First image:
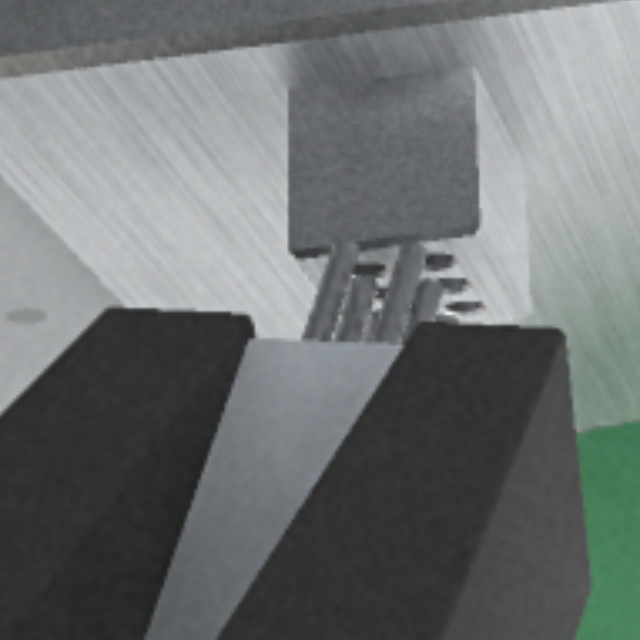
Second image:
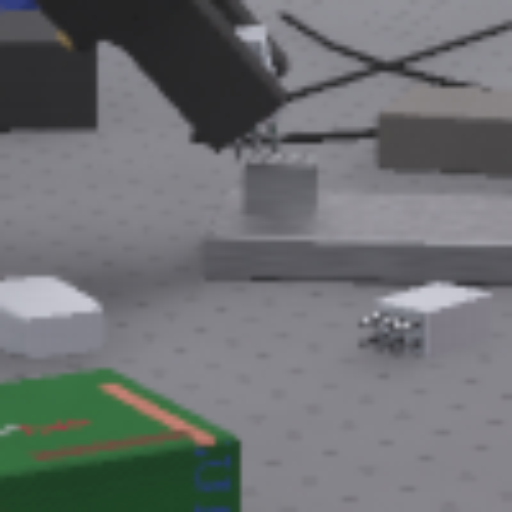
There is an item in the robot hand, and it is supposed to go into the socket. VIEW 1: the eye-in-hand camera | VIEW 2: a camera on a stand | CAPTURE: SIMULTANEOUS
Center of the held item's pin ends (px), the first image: (398, 284)
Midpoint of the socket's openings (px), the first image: (415, 291)
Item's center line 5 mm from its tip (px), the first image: (372, 366)
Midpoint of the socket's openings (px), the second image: (281, 159)
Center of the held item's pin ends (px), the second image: (257, 151)
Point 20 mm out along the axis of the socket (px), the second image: (281, 55)
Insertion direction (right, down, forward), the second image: [0.01, 0.99, 0.15]
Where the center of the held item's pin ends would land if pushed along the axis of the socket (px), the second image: (257, 158)
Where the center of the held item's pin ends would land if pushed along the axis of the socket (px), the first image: (397, 259)
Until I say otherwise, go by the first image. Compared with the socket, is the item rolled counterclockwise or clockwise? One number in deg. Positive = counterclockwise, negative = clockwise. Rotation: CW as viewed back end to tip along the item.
2
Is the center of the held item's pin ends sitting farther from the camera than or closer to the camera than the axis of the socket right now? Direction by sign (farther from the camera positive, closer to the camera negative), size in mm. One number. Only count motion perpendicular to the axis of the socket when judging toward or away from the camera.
-4.4
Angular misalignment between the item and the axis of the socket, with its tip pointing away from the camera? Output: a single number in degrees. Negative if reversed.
7
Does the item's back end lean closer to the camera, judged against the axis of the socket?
Yes
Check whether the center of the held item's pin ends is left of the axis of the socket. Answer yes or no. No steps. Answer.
Yes
